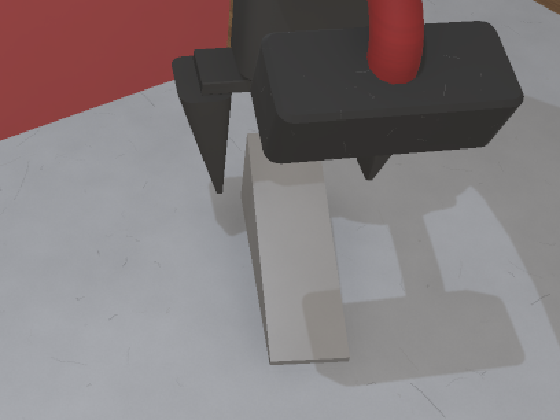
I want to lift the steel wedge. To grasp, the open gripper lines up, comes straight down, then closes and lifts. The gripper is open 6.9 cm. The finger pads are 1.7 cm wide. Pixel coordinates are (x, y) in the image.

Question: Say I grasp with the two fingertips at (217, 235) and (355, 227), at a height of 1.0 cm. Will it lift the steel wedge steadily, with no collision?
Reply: Yes.
